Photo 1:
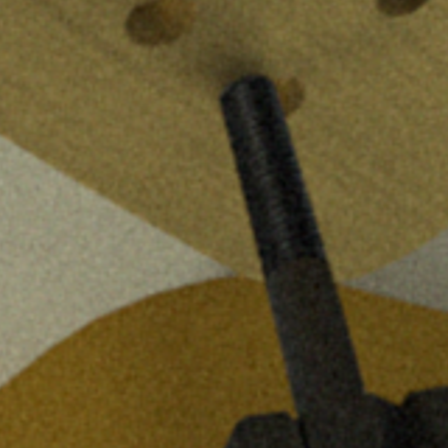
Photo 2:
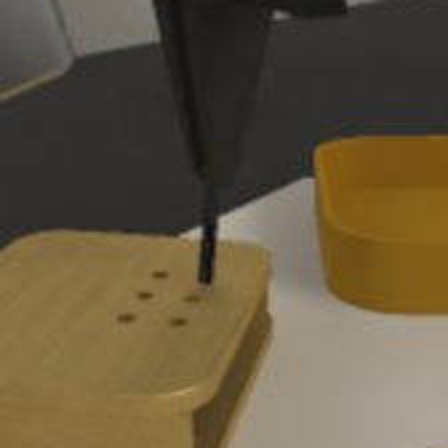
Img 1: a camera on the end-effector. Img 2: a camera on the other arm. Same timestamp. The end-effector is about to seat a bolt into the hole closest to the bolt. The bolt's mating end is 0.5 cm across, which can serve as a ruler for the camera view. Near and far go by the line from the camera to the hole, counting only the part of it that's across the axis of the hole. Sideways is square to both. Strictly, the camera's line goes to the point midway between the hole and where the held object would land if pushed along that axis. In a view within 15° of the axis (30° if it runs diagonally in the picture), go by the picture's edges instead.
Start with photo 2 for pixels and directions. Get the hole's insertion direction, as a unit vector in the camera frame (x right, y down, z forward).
[0.03, 0.96, 0.28]
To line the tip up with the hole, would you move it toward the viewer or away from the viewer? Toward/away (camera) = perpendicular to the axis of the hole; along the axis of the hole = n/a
away
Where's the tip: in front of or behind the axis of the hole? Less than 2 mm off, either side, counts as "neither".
in front
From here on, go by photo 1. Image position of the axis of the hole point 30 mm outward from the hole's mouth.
(402, 384)
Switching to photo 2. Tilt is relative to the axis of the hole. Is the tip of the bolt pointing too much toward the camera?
No
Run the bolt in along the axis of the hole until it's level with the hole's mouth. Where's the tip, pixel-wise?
(205, 282)
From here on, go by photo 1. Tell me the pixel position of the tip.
(246, 93)
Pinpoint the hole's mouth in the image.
(273, 101)
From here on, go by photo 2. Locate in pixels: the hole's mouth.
(206, 278)
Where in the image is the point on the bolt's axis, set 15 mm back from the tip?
(209, 234)
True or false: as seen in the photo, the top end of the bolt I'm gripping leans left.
False
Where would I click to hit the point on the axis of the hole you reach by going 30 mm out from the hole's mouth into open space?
(203, 181)
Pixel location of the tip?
(205, 281)
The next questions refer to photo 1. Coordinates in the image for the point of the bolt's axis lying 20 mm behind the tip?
(302, 290)
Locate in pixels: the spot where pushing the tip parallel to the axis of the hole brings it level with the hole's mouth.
(245, 90)
